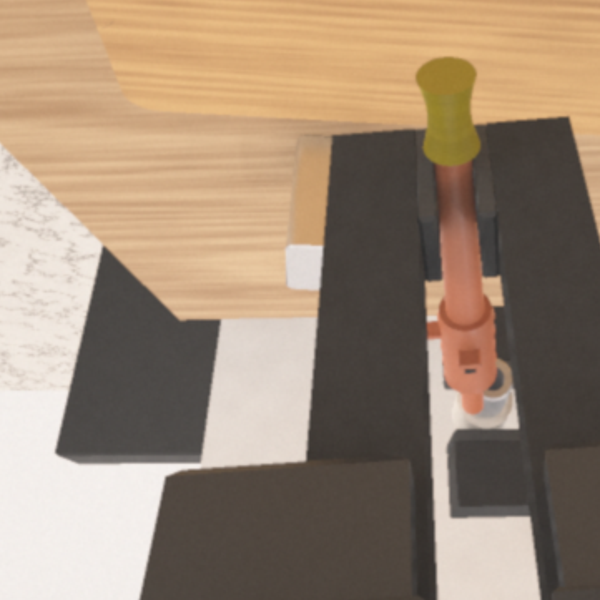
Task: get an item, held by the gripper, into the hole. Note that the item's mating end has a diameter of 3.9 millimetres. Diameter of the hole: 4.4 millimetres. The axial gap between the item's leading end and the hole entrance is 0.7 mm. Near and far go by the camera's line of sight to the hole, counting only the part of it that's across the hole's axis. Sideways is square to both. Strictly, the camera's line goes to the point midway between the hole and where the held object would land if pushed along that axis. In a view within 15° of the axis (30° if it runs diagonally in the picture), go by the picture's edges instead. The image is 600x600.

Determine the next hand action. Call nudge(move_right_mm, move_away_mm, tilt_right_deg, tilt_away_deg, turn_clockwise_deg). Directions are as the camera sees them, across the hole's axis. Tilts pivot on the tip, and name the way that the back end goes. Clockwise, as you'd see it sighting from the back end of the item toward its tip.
nudge(1.7, 5.8, 12, -11, 0)

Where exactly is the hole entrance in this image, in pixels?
x=492, y=378

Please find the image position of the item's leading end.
x=472, y=404

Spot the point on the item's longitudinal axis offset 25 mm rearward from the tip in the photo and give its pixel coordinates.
x=466, y=319

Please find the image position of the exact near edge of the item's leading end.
x=469, y=414

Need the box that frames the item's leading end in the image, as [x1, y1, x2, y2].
[461, 394, 484, 415]

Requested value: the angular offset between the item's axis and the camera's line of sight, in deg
30

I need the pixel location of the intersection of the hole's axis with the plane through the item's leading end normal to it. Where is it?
x=492, y=377

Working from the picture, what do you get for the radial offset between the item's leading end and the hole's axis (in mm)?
6.0
